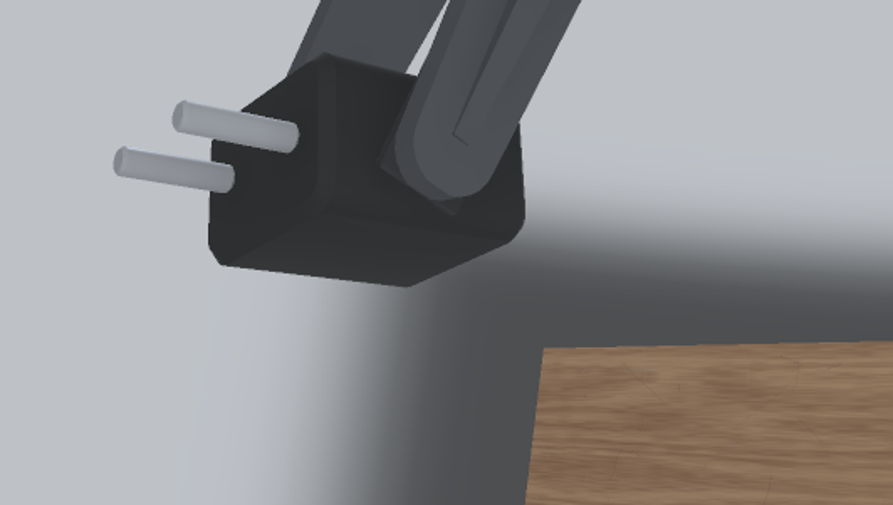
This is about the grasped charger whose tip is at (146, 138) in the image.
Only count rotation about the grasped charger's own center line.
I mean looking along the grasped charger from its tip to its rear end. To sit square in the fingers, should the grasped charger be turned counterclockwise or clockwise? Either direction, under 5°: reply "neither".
clockwise
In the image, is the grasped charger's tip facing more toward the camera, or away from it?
toward
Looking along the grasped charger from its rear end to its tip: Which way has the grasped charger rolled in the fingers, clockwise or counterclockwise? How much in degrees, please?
11° clockwise
